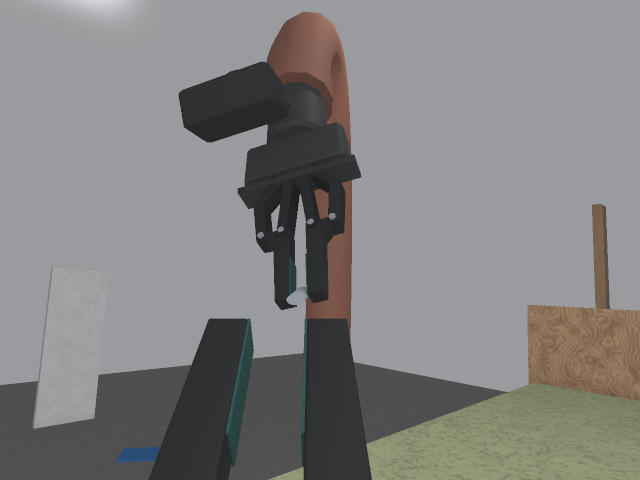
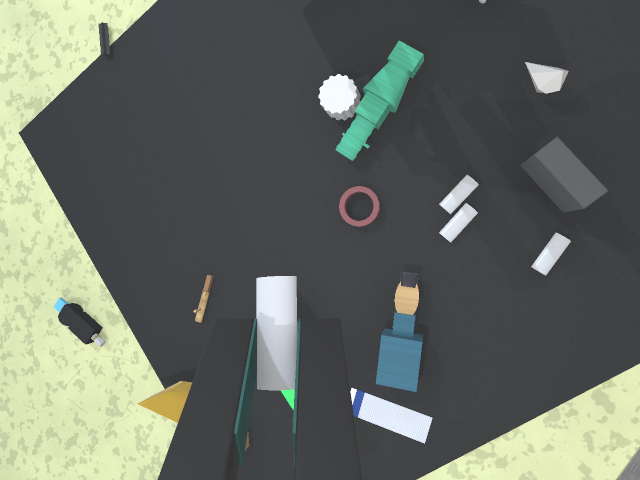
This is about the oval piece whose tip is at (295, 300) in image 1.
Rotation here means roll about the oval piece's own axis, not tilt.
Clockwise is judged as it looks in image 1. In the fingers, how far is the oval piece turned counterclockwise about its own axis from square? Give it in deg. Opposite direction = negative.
-15
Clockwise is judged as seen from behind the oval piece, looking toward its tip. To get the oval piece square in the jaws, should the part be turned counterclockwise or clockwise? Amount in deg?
Clockwise, 15 degrees
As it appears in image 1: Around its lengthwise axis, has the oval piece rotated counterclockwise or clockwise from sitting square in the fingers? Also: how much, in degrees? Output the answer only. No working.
Clockwise, 15 degrees
